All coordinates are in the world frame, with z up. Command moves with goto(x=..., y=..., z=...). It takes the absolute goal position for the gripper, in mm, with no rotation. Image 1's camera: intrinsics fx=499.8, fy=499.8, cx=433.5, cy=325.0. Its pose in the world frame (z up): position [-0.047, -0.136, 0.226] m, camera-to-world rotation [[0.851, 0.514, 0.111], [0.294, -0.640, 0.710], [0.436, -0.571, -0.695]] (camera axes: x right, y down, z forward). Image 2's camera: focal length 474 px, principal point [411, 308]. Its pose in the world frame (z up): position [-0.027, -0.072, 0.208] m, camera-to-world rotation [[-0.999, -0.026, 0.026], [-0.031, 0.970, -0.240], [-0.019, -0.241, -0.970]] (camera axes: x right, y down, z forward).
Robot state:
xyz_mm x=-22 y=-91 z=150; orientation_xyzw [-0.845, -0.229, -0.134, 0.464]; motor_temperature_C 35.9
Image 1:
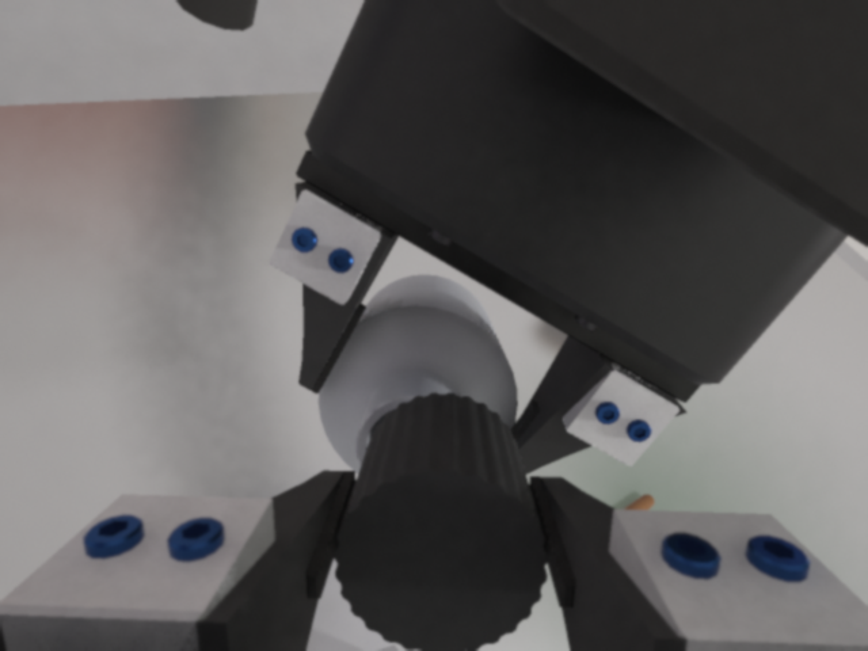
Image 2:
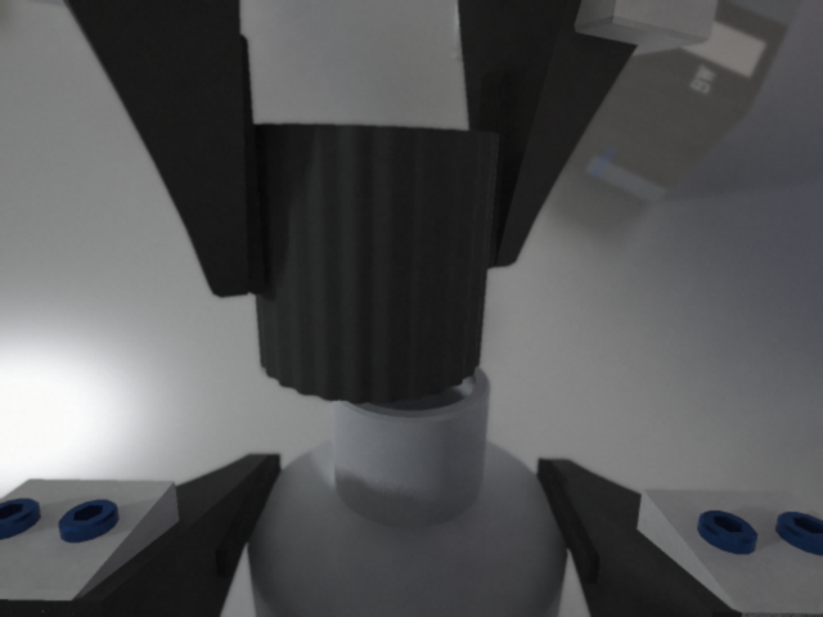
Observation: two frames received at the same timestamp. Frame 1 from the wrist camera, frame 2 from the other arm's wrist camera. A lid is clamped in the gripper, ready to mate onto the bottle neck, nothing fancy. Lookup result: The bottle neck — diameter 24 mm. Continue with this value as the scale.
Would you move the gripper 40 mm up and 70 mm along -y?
goto(x=-22, y=-161, z=190)
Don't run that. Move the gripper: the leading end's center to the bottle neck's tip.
goto(x=-27, y=-88, z=144)
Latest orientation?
[-0.845, -0.229, -0.134, 0.464]
